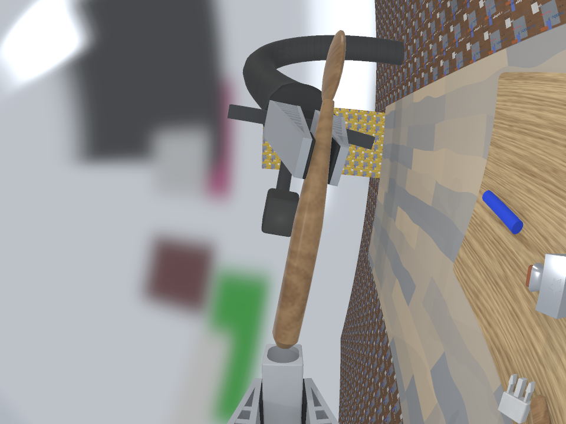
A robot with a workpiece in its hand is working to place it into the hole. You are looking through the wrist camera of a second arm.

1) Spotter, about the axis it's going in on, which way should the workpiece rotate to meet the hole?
Clockwise
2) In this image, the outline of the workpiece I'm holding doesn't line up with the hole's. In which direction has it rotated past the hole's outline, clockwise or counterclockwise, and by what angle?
Counterclockwise, 10°.
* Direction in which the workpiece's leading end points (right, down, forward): [-0.18, 0.98, -0.02]
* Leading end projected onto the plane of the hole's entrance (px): [283, 348]
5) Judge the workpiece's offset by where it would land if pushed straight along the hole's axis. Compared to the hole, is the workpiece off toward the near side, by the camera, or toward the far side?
Toward the far side, 5 mm.
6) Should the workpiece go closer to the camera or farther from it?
Closer
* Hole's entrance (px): [283, 353]
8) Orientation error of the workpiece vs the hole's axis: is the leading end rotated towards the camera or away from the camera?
Away
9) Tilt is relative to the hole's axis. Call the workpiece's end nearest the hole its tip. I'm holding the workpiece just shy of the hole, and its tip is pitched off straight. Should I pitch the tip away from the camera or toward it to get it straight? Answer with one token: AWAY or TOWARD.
TOWARD
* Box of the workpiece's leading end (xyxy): [275, 338, 290, 349]
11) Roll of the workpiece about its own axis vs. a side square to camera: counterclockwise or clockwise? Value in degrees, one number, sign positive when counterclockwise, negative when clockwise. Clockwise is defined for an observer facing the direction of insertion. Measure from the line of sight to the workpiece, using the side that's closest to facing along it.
+13
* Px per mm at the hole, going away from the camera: 1.0
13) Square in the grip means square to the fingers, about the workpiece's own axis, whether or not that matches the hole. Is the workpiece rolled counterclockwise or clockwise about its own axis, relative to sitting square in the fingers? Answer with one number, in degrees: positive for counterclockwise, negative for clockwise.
+2
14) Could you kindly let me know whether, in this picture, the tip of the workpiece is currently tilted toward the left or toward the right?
The tip is tilted toward the left.
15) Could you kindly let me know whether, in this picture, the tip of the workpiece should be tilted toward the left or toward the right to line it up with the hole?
The tip should be tilted toward the right.
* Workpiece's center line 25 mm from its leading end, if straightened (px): [283, 288]
